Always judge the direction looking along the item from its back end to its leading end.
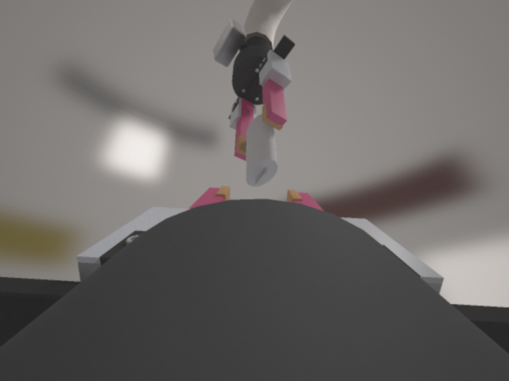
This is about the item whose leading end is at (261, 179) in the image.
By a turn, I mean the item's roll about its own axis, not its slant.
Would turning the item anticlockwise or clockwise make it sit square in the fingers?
anticlockwise
